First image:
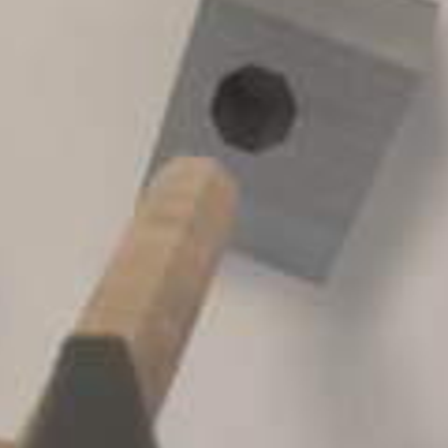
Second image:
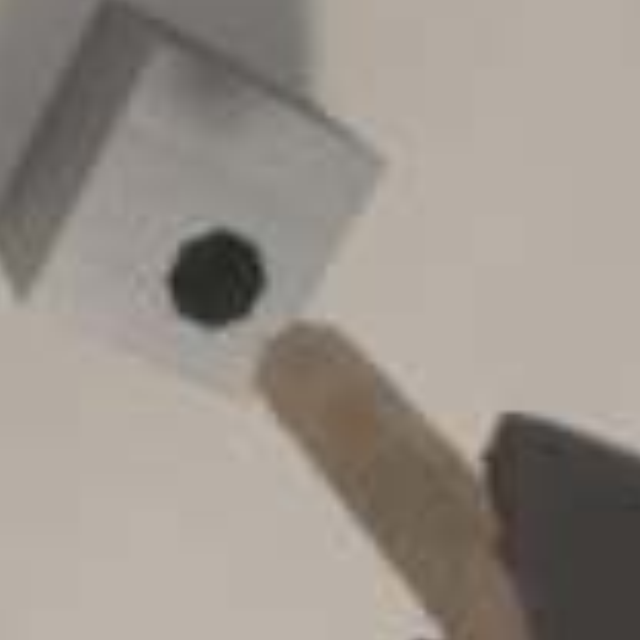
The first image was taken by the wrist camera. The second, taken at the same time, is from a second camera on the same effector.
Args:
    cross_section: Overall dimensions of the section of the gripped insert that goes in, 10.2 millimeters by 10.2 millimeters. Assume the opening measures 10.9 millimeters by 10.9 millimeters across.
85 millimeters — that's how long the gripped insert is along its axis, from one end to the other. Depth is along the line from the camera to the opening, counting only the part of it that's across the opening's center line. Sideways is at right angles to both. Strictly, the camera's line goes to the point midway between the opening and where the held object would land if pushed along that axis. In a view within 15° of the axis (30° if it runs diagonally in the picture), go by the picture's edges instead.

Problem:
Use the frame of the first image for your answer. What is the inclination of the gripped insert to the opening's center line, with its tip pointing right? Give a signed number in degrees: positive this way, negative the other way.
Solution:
-0.9

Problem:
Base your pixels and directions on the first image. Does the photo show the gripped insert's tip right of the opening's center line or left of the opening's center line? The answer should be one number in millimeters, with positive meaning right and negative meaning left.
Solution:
-2

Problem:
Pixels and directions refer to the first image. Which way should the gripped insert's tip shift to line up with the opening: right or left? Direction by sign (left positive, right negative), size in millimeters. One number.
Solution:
-2

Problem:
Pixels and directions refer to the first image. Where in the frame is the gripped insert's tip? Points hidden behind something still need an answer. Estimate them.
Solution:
[195, 197]

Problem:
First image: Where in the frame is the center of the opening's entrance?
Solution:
[253, 110]

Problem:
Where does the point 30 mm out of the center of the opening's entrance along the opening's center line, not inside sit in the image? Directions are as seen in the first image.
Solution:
[204, 211]

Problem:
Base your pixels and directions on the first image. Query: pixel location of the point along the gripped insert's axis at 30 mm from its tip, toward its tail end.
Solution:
[133, 334]

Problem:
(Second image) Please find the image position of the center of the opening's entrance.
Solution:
[217, 280]

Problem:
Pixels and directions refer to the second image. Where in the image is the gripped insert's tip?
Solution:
[303, 370]

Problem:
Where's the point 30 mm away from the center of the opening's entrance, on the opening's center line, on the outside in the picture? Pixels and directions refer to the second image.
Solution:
[296, 378]

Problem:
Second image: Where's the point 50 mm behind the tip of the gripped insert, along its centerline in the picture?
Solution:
[491, 587]

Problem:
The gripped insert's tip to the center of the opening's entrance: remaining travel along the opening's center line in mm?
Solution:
27 mm

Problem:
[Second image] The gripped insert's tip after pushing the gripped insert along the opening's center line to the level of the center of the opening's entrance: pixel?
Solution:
[232, 282]

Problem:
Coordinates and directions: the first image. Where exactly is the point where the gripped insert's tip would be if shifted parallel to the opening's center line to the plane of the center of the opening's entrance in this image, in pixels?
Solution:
[239, 108]
